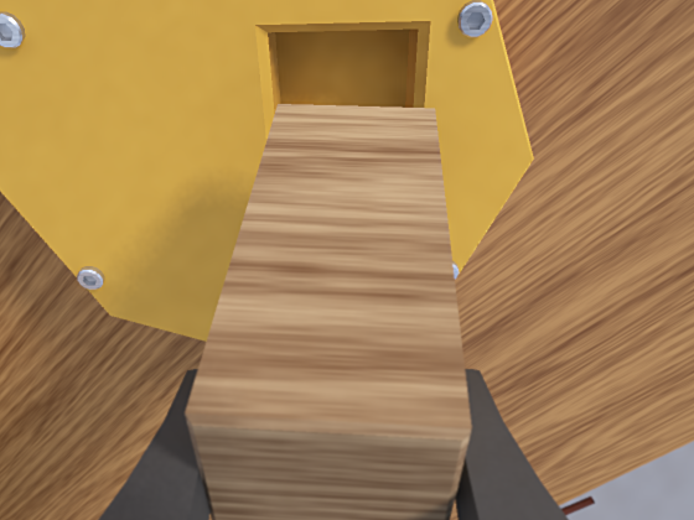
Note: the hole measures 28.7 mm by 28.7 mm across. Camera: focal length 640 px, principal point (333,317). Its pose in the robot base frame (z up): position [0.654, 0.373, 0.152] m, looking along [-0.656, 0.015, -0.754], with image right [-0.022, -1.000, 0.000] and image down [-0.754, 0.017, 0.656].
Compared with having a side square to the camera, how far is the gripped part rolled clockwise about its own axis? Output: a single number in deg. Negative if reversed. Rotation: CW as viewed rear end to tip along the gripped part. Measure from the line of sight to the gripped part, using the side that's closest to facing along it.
-3
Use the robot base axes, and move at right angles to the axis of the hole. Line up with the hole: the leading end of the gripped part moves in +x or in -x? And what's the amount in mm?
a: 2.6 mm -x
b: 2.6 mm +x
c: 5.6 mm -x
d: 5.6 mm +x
d
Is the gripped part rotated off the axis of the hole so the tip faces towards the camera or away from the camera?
Towards
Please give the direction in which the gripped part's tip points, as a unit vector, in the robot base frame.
[0.03, -0.07, -1.00]
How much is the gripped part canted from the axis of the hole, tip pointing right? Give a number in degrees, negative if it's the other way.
4
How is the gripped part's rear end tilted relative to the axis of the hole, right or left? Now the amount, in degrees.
Left, 4°
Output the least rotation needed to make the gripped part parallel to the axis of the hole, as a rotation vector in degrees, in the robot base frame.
[4, 2, 0]
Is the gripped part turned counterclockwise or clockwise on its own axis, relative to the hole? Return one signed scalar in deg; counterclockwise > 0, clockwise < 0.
-1
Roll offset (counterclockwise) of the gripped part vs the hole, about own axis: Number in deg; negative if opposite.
-1
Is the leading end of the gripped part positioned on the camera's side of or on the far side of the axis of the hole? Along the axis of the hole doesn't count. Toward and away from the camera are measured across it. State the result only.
Far side
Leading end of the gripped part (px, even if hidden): (354,173)
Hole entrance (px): (343,108)
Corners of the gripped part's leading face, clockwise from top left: (283,106), (429,110), (416,232), (290,227)
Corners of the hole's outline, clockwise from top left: (266,35), (419,32), (410,170), (278,173)
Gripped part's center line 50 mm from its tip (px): (338,368)
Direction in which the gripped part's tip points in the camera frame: [0.07, -0.68, 0.73]
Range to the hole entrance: 13.7 cm
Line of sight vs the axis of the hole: 23°
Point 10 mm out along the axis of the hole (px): (344,129)
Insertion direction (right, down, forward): [0.00, -0.66, 0.75]
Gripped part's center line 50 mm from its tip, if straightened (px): (364,360)
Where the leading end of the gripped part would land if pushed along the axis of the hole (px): (352,133)
